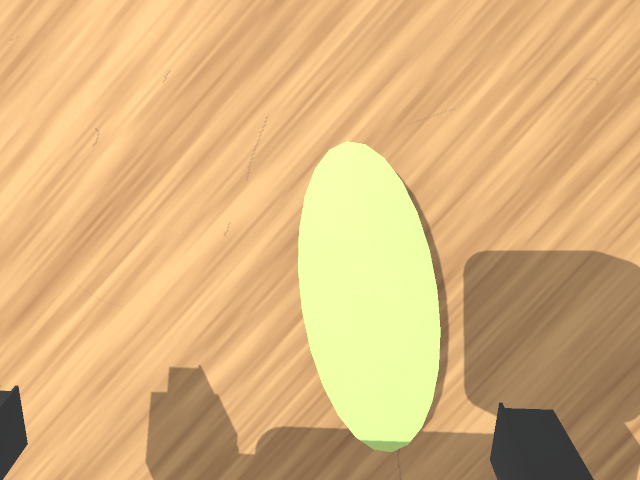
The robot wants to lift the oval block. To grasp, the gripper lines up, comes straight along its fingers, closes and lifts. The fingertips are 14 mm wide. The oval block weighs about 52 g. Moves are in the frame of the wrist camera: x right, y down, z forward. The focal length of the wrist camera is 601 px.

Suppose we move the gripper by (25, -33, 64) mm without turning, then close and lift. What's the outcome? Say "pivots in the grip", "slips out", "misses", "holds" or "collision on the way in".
holds
